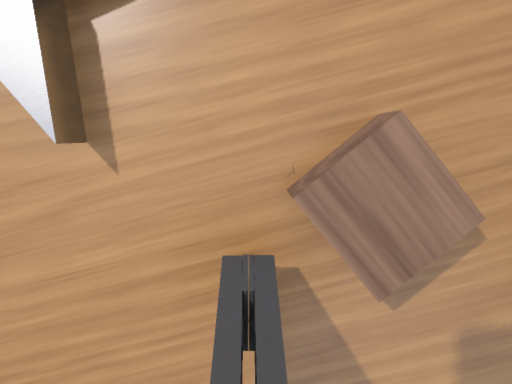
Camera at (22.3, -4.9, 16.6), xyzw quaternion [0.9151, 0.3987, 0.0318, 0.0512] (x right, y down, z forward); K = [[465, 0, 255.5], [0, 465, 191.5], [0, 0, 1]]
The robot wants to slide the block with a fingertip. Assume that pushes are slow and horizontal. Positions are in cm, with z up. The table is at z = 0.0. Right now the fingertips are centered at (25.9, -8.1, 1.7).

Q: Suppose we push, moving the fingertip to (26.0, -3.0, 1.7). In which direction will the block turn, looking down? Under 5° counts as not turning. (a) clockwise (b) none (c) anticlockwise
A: a

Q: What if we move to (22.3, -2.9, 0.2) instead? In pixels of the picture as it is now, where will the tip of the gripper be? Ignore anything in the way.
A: (289, 95)
